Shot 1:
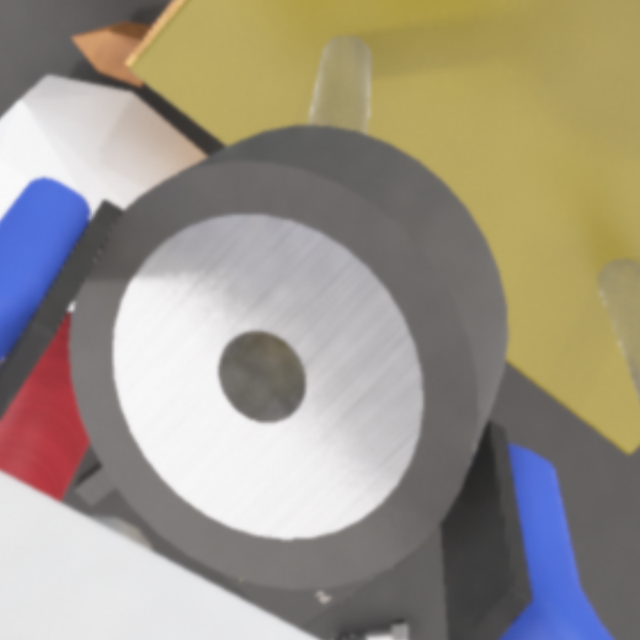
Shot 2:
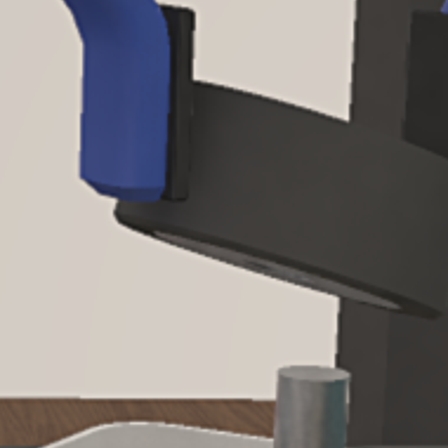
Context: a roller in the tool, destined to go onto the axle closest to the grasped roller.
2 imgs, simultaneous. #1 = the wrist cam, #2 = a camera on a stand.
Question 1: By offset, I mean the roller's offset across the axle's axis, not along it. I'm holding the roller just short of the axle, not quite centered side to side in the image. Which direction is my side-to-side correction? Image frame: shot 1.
Leftward.

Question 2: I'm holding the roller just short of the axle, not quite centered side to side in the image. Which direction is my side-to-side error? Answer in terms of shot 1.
Rightward.

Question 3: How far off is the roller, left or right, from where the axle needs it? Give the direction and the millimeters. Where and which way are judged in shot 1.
0.9 mm right

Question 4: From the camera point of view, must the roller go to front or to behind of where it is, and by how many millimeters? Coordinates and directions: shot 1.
To front, 5.2 mm

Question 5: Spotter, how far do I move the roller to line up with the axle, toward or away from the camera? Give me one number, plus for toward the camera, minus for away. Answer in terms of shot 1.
+5.2 mm

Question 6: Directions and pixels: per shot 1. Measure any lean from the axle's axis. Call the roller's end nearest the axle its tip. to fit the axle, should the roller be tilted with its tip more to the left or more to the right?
left

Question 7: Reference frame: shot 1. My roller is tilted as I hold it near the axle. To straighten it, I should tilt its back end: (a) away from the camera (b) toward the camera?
a
